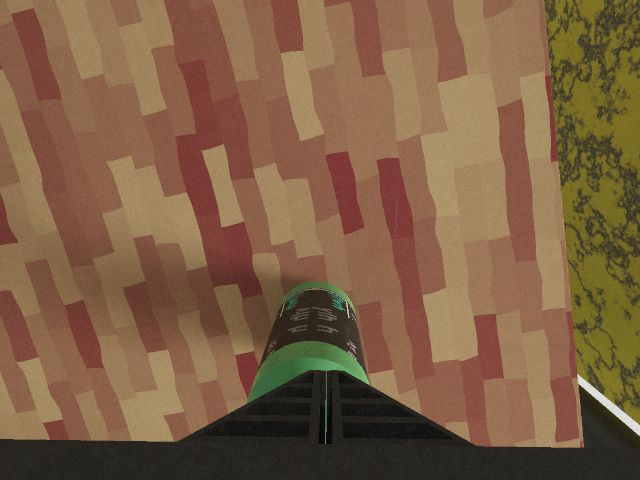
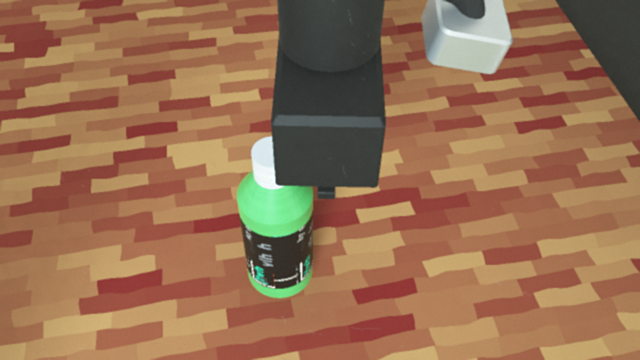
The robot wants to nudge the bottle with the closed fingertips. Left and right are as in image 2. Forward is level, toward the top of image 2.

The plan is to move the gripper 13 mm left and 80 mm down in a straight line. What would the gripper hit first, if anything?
The bottle
